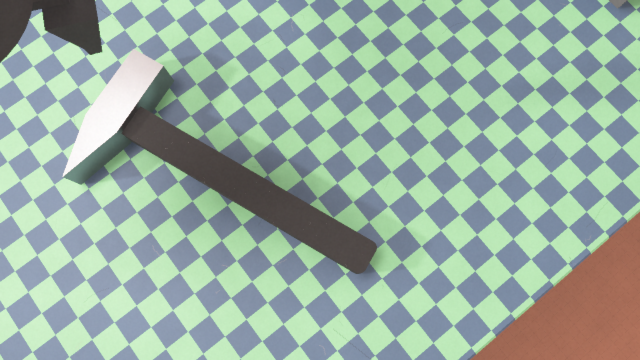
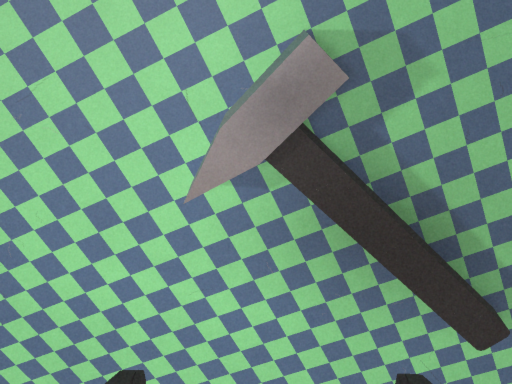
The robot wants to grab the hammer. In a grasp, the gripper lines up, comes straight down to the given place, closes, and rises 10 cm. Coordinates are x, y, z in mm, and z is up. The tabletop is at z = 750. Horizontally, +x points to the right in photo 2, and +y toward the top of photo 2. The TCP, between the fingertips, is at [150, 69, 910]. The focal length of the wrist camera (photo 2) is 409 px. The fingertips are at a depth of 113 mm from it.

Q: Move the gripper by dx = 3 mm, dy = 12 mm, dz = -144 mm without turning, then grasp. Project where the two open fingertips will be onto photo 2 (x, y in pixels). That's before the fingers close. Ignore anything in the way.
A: [215, 151] and [334, 151]

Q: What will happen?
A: A finger hits the hammer on the way in.

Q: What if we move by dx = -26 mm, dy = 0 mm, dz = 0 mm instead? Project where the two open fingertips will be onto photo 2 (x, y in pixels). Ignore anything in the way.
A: [54, 372] and [301, 376]

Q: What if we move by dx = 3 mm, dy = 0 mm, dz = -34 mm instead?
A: [179, 294] and [376, 295]
